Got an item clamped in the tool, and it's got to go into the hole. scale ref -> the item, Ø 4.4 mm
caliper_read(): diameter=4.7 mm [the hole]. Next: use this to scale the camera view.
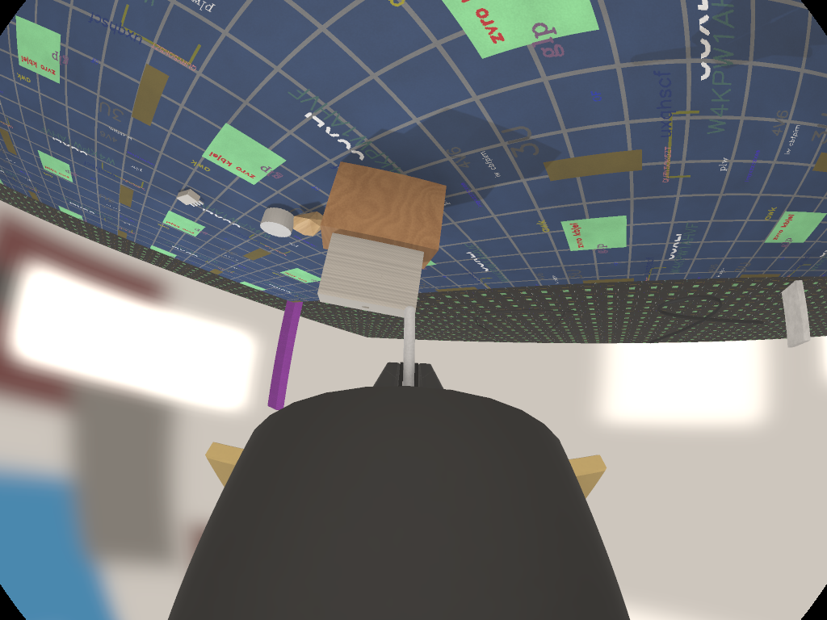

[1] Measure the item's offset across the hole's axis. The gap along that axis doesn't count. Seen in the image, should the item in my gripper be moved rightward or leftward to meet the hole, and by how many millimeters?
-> Leftward, 21.0 mm
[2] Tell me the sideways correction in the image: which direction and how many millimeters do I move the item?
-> Left, 21.0 mm
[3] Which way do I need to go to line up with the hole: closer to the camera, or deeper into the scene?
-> Deeper into the scene.
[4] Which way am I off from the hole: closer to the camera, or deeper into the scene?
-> Closer to the camera.
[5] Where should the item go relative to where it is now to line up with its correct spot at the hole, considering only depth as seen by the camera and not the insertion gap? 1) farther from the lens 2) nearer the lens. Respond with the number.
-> 1
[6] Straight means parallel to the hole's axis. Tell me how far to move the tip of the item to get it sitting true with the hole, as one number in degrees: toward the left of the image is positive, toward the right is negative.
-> -7°
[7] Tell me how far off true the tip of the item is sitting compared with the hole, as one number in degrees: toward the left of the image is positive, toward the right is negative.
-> 7°
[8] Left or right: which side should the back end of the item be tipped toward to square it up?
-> Left
